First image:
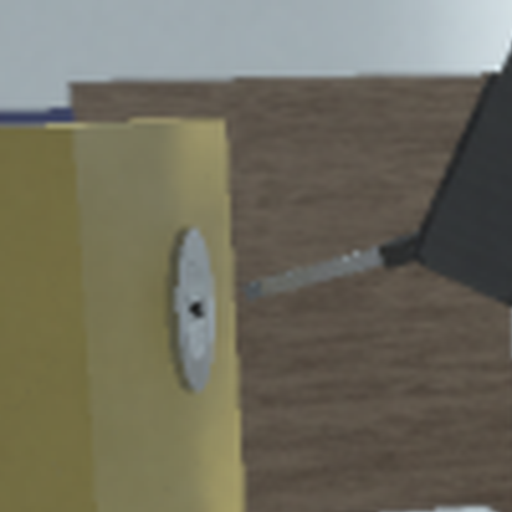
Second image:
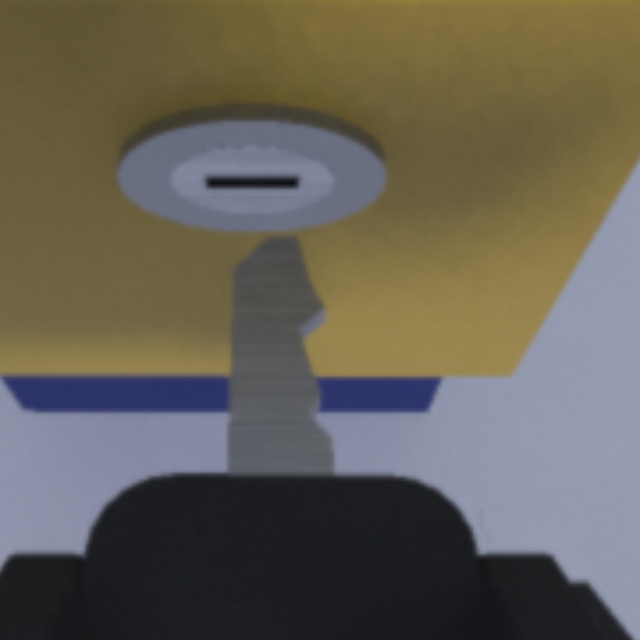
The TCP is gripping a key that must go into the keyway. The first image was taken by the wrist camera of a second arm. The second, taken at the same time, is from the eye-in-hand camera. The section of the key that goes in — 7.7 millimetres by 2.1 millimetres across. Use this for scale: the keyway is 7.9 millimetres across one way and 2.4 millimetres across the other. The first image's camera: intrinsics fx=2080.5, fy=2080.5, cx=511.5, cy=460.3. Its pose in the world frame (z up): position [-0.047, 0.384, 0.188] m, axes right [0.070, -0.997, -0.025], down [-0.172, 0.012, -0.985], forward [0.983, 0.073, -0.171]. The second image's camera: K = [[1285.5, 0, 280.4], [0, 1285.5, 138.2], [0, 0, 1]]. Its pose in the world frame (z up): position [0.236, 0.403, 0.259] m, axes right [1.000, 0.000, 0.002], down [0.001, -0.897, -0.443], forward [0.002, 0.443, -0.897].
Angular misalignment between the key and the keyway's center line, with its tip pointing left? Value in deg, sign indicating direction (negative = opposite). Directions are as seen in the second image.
0
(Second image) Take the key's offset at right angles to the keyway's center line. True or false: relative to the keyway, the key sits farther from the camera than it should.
False
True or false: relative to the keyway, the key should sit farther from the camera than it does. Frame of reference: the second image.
True
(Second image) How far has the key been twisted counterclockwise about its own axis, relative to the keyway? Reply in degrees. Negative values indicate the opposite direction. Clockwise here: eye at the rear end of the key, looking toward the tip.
0
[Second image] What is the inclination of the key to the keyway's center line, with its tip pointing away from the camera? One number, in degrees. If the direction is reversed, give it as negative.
14
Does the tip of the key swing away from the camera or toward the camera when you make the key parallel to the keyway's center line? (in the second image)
Toward
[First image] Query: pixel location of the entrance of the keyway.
x=196, y=310
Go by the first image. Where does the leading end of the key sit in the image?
x=246, y=292
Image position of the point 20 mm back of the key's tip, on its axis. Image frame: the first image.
x=384, y=254
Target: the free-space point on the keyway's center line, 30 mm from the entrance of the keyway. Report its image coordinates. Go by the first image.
x=413, y=306
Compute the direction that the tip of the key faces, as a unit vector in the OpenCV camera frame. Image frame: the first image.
[-0.96, 0.25, 0.12]
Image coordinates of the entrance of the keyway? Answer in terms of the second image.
x=252, y=181
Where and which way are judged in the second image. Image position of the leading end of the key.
x=282, y=244
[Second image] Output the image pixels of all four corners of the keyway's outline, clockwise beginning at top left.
x=204, y=175, x=299, y=175, x=299, y=187, x=205, y=187
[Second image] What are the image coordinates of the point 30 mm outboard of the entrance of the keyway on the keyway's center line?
x=248, y=553
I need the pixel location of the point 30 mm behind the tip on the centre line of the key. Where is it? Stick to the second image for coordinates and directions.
x=281, y=621
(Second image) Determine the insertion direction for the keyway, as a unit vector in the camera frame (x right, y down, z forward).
[0.00, -0.90, 0.44]
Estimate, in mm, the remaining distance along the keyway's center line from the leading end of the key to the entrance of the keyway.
6.5 mm
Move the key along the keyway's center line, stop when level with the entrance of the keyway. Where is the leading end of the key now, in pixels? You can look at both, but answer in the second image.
x=282, y=170
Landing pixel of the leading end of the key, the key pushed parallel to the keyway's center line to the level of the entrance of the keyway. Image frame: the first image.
x=199, y=292
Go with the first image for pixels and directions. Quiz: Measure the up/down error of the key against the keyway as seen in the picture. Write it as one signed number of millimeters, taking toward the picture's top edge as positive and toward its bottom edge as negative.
+2.4 mm
